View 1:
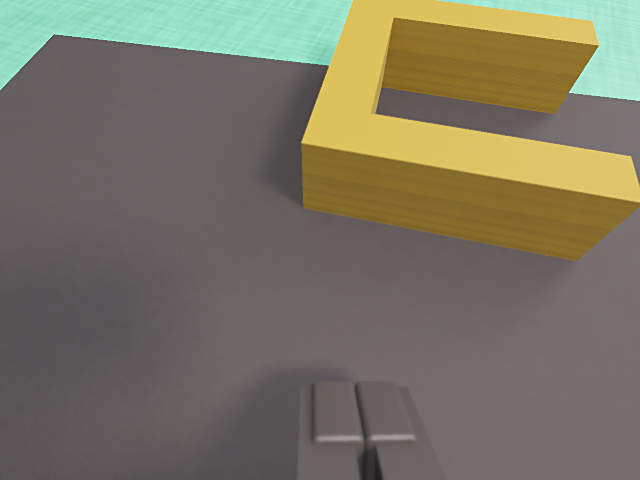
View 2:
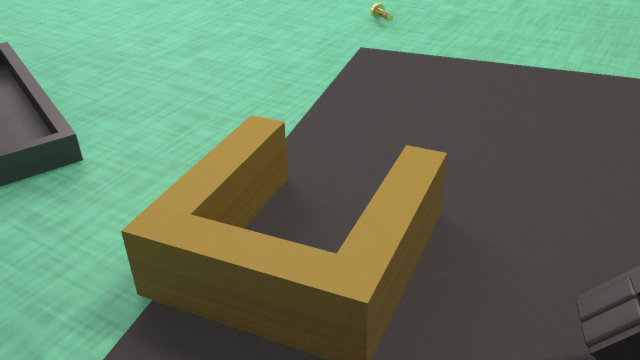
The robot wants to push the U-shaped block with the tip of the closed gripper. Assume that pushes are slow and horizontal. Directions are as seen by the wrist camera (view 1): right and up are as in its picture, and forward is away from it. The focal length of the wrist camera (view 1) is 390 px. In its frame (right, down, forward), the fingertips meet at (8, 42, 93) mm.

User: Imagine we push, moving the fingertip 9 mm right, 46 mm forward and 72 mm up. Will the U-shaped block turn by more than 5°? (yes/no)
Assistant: yes
